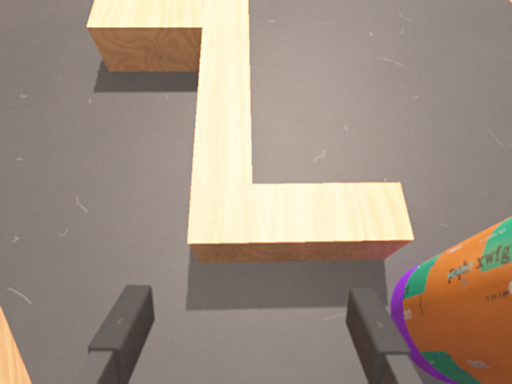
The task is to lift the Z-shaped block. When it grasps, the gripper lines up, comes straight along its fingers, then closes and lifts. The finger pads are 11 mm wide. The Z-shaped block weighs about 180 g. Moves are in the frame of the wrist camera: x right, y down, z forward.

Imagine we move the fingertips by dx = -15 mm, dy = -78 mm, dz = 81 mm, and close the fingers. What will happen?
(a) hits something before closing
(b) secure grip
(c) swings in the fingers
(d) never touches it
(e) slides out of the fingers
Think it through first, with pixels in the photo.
Open fingertips: (171, 115) and (280, 117)
Their height above the table: 23 mm
Way in: clear.
The fingers overlap it by 22 mm from their tips.
Width at the pads: 28 mm
Once gripped, the pads press on it head-on.
Weight: about 180 g
Center of mass: (226, 116)
The pads can hold that.
Answer: b

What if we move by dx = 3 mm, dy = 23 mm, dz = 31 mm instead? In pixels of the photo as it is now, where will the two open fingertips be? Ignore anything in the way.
(183, 333) and (332, 334)

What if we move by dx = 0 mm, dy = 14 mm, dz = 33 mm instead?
(178, 311) and (325, 313)

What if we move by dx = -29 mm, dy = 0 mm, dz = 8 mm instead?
(75, 294) and (254, 297)

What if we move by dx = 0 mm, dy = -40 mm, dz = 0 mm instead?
(153, 177) and (346, 181)

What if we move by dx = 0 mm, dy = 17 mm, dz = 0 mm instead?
(153, 356) and (346, 358)
